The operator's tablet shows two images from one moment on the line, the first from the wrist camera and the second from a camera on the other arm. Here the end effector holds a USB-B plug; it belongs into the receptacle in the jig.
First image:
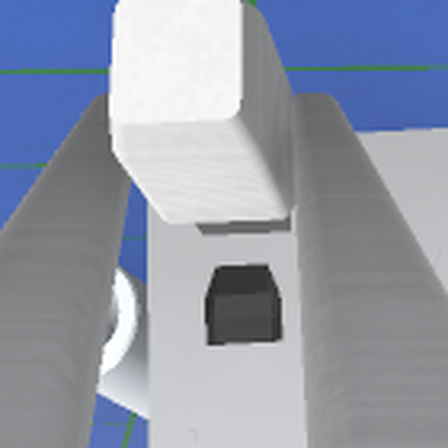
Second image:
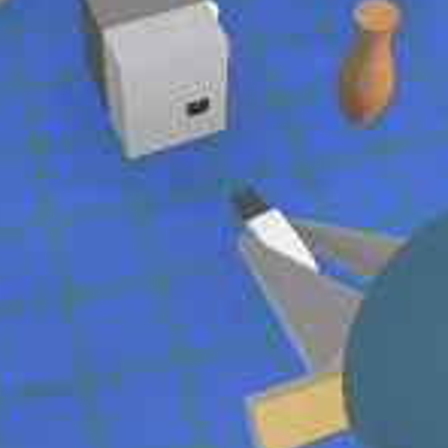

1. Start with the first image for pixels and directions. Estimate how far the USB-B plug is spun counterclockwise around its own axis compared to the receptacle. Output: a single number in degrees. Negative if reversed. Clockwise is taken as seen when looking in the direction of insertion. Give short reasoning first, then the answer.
Across its tip, its midline runs from (204, 191) to (291, 188)
Matched to the receptacle, that would run from (204, 194) to (291, 185)
So it's rolled about 3° clockwise
Final answer: -3

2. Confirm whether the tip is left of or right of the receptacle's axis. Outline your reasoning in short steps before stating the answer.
Tip at (247, 189), receptacle at (243, 303)
Gap along the axis ≈ 37.8 mm
Pushed straight in, it lands at (249, 300)
Its miss has a component of 5.9 px right
Scale that way ≈ 9.15 px/mm
Offset = 5.9 / 9.15 = 0.6 mm
Final answer: Right

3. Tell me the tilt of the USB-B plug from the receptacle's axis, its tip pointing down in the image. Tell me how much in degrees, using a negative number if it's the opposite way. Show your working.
Tip at (247, 189)
30 mm back along its center line: (191, 85)
If it were straight, that would be at (246, 64)
The difference has a component of 19.3 px down in the image
At about 13.43 px/mm, that's 19.3 / 13.43 = 1.4 mm
Its rear end leans asin(1.4 / 30) = 3° that way, so its tip points up in the image
Final answer: -3

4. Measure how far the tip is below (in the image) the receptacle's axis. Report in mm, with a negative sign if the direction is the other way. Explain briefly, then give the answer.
Tip at (247, 189), receptacle at (243, 303)
Gap along the axis ≈ 37.8 mm
Pushed straight in, it lands at (249, 300)
Its miss has a component of 3.1 px up in the image
Scale that way ≈ 10.33 px/mm
Offset = 3.1 / 10.33 = 0.3 mm
Final answer: -0.3
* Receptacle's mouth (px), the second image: (197, 107)
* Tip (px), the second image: (239, 196)
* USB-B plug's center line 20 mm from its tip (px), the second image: (273, 242)
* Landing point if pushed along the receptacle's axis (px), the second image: (195, 108)
